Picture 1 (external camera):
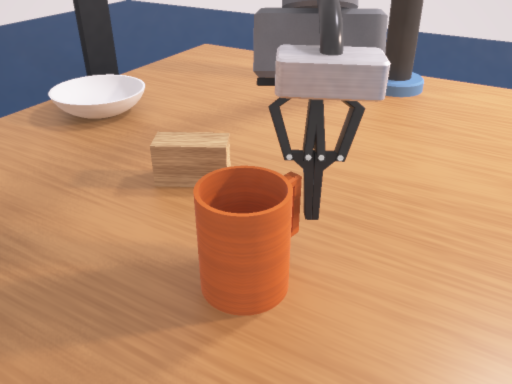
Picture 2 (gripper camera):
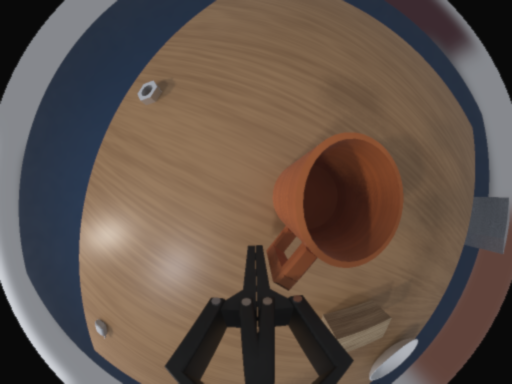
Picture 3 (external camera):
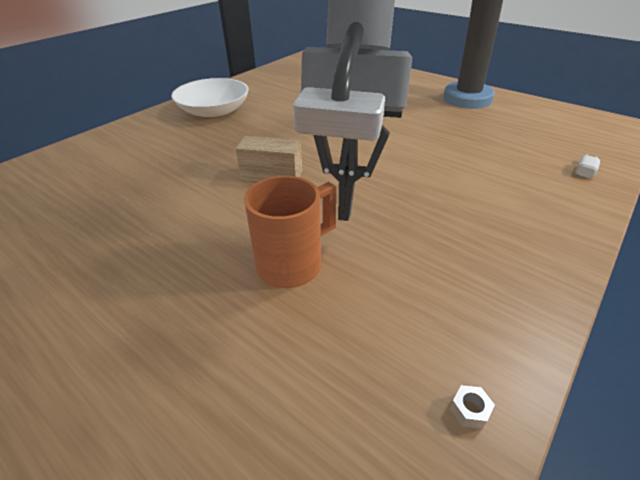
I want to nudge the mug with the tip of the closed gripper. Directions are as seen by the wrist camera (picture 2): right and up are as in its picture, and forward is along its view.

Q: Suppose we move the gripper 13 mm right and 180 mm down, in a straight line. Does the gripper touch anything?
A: No.

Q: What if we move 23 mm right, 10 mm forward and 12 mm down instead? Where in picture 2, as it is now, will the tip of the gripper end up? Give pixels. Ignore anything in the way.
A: (283, 264)

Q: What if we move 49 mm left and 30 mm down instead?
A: (198, 285)

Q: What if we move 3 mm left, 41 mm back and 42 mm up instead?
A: (249, 208)

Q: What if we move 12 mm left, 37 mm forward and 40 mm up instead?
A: (242, 202)

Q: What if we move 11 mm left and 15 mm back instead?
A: (240, 264)
